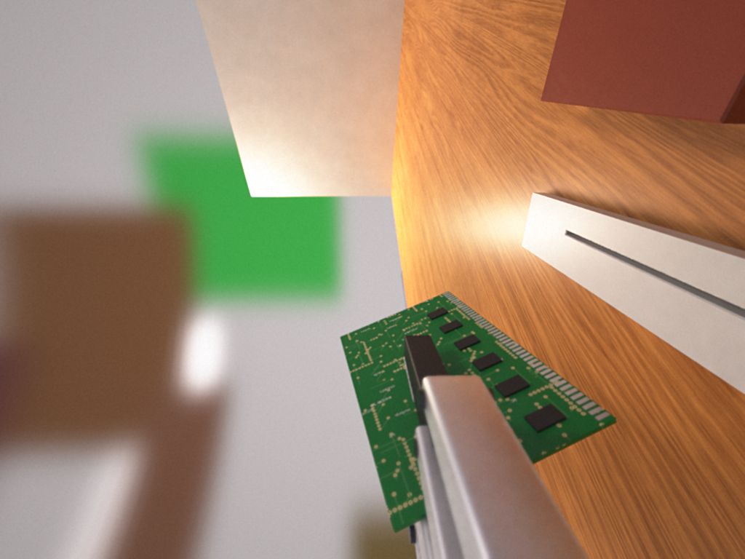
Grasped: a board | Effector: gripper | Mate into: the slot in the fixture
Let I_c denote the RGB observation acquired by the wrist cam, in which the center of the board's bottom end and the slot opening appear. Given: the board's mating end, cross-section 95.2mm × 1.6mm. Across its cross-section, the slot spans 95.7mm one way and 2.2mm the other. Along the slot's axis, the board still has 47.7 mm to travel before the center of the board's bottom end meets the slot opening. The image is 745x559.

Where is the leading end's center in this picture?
(503, 333)

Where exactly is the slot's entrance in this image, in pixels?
(642, 267)

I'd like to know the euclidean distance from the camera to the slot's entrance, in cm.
15.3 cm

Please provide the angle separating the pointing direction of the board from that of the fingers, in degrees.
79.0 degrees

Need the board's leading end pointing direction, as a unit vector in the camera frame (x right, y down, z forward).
[0.92, -0.37, 0.10]

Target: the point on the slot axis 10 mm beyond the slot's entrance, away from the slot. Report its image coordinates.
(616, 267)

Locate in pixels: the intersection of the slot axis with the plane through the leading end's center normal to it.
(515, 268)

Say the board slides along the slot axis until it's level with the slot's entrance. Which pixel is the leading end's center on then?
(621, 331)

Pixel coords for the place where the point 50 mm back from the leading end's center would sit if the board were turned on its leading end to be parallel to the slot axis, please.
(376, 335)

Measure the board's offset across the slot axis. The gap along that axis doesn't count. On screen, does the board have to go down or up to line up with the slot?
Up

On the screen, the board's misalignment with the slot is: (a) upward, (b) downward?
(b) downward

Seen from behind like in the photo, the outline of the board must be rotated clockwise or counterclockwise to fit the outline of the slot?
clockwise

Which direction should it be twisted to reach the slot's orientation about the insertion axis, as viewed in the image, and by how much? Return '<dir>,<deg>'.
clockwise,4.0

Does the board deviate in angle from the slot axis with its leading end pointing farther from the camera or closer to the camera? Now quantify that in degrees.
Farther, 2.5 degrees

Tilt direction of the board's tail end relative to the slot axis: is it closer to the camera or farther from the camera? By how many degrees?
Closer, 2.5 degrees

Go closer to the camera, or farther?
Closer.

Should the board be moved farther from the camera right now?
No

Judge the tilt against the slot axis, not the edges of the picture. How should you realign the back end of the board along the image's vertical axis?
Tilt it up

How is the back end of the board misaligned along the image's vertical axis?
Tilted down
